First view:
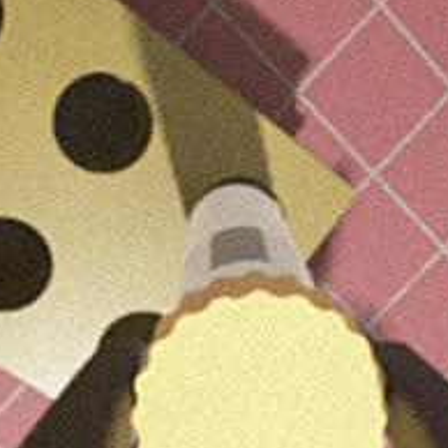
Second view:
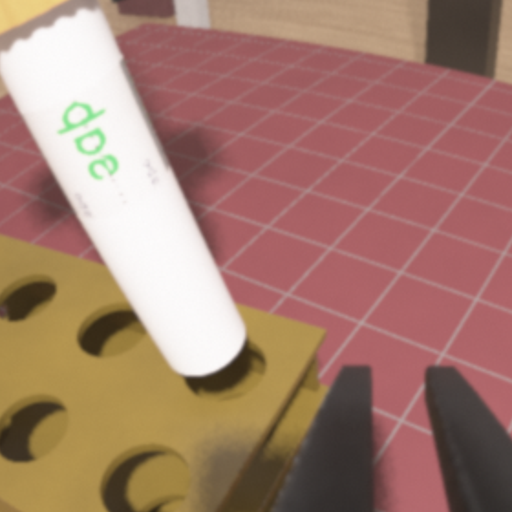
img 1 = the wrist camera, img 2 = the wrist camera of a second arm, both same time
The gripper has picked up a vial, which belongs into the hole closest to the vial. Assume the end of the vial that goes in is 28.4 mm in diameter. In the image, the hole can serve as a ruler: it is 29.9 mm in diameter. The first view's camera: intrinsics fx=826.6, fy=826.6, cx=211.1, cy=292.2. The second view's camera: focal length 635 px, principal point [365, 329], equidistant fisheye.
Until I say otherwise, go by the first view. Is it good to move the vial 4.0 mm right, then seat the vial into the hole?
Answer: Not yet. Swing the vial's back end 11° right, pivoting on its tip. Then make that move, and slide it straight in.
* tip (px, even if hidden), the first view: [236, 232]
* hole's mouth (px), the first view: [239, 224]
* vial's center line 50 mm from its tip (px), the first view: [241, 272]
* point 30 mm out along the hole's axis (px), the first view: [263, 243]
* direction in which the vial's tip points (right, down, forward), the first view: [0.00, -0.26, 0.97]
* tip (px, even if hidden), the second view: [206, 343]
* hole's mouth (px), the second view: [224, 367]
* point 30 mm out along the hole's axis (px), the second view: [209, 304]
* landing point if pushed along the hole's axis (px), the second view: [213, 369]
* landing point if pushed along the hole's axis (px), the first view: [226, 224]

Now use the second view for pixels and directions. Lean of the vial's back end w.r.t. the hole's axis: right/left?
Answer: left

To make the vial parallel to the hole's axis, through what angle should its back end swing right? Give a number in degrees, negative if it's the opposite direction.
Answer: +11

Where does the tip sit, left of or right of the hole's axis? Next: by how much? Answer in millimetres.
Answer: left, 4.0 mm

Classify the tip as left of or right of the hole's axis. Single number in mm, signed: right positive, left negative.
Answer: -4.0
